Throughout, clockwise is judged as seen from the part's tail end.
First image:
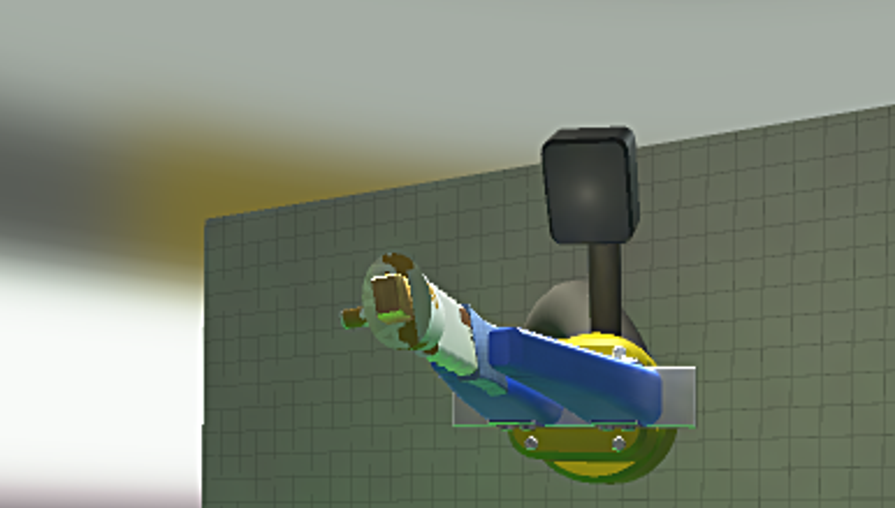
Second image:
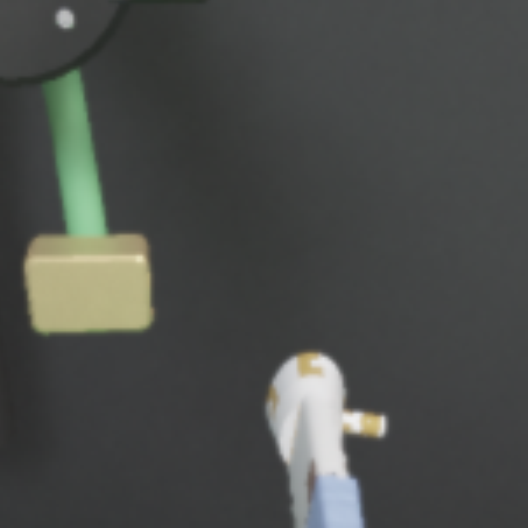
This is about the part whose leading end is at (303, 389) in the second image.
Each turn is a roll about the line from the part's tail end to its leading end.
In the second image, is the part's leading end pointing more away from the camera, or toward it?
away

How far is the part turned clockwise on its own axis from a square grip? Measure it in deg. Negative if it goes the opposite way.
10
